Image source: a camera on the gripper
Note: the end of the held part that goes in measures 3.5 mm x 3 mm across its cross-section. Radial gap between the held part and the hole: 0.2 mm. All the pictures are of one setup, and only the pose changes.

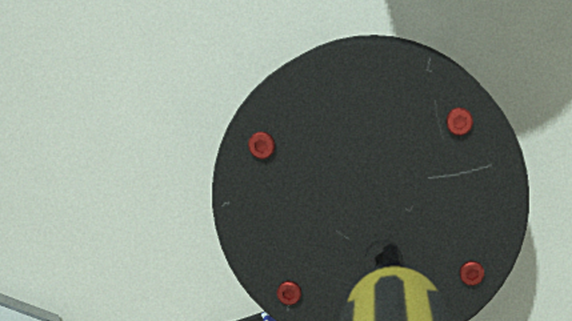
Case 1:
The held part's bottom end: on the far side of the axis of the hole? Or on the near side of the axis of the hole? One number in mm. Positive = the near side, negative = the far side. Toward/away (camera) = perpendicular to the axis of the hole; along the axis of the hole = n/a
2
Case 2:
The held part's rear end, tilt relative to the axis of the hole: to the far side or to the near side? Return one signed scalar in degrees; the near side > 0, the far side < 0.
2
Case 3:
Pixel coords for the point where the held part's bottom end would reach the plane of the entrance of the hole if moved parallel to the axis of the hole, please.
(390,250)
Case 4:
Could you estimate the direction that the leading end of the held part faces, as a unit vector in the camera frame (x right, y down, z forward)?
[-0.02, -0.37, 0.93]

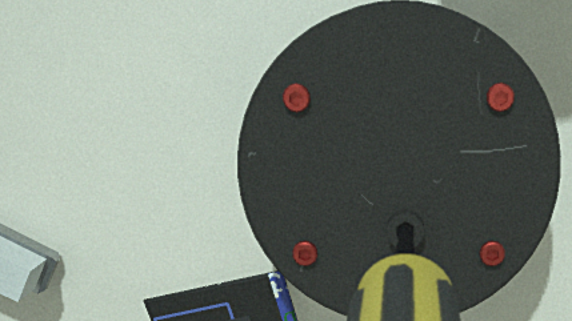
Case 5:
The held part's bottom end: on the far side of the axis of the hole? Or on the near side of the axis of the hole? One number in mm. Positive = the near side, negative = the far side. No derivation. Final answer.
0
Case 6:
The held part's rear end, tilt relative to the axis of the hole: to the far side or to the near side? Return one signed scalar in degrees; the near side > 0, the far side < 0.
0
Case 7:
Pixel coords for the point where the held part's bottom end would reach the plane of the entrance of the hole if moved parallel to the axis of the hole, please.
(405,231)
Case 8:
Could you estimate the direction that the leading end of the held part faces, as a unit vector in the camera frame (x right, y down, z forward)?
[0.02, -0.41, 0.91]

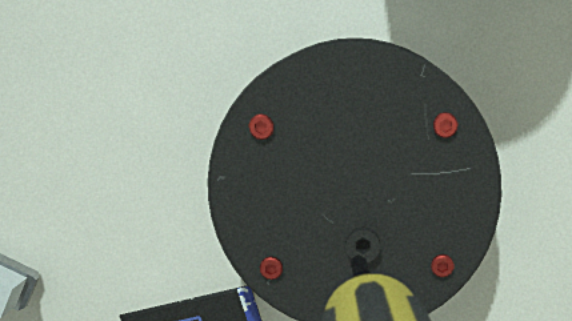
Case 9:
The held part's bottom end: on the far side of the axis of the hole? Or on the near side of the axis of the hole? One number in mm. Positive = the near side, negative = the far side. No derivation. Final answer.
1
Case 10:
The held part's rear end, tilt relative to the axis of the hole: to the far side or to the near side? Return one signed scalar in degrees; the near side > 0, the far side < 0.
3
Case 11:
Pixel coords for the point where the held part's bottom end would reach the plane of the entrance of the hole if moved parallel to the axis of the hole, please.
(359,243)
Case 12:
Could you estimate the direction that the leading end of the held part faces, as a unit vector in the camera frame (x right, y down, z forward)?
[-0.10, -0.34, 0.94]

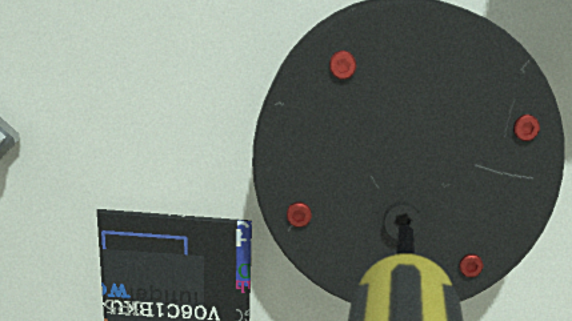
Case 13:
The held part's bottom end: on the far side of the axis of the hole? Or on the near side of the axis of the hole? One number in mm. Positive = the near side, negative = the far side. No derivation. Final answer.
0
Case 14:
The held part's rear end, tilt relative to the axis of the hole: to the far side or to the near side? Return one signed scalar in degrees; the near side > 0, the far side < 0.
3
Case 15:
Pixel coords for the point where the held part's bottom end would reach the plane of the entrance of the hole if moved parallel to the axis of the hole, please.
(403,223)
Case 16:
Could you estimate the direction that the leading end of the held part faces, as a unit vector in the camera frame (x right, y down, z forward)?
[0.02, -0.41, 0.91]

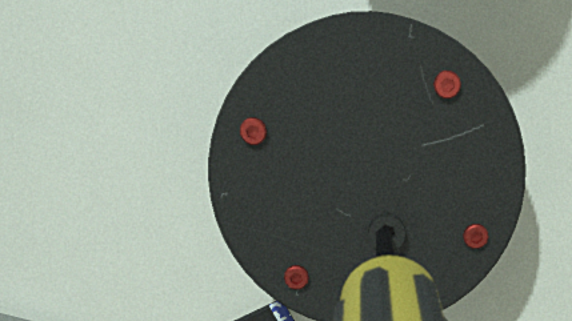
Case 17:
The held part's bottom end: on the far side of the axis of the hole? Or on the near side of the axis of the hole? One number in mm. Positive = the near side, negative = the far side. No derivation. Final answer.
1
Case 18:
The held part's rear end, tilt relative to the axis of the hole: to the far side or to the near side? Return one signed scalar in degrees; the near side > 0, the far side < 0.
0
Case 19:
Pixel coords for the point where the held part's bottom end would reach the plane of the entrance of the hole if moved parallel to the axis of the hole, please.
(383,231)
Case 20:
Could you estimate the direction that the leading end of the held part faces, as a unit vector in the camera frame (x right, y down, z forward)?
[-0.04, -0.41, 0.91]

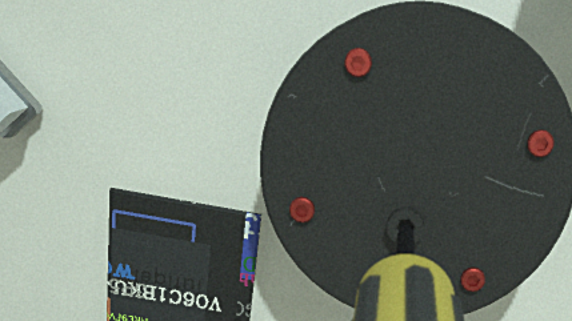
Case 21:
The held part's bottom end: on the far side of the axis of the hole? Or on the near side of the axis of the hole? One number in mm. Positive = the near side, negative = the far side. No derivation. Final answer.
0
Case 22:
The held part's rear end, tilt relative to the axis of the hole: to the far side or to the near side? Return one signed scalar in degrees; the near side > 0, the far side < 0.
0
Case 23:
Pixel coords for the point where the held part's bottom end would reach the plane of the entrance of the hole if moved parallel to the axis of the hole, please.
(405,228)
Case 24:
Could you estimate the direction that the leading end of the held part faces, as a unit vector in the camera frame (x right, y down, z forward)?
[0.02, -0.41, 0.91]

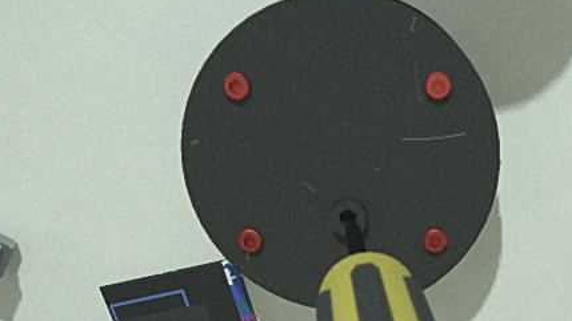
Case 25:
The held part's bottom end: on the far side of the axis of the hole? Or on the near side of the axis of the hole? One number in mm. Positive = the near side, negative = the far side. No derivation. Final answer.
-1
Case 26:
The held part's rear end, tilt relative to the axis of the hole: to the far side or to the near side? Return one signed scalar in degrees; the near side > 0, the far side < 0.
2
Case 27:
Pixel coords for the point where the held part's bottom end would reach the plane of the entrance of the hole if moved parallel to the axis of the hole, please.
(353,223)
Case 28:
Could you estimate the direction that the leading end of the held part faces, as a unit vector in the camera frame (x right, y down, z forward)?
[-0.11, -0.42, 0.90]

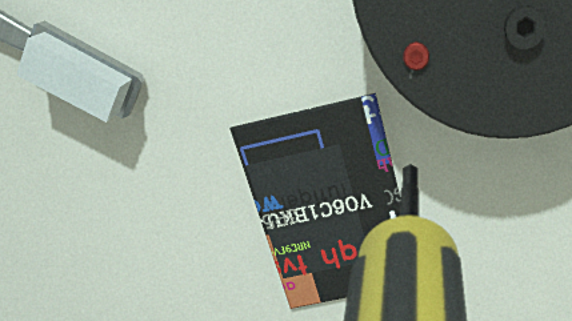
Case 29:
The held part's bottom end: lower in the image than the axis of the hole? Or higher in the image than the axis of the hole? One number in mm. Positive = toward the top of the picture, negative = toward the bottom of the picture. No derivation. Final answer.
-25
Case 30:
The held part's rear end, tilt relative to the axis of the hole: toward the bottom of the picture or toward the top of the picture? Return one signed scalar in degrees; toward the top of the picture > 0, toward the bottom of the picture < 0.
-4
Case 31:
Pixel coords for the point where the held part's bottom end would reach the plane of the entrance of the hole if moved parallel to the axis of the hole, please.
(410,153)
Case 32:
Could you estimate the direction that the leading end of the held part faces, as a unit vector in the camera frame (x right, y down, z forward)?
[0.03, -0.55, 0.83]
